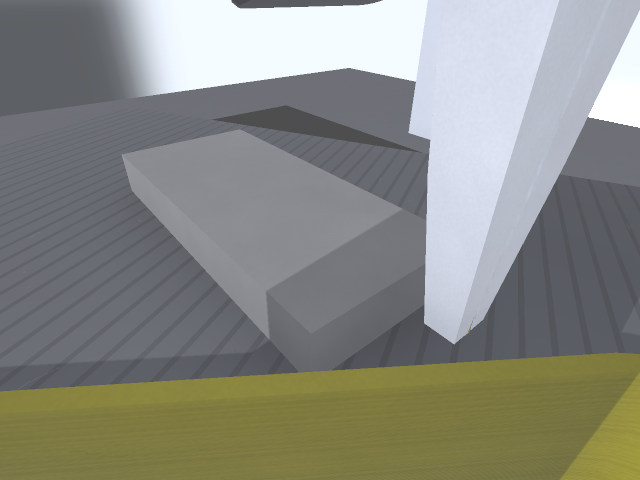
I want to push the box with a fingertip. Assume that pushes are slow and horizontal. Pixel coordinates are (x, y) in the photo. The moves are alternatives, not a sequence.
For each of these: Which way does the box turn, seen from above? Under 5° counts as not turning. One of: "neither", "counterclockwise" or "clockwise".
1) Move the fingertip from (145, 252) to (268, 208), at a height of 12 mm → neither
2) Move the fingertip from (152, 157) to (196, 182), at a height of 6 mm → neither
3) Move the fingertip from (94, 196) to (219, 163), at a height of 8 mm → clockwise
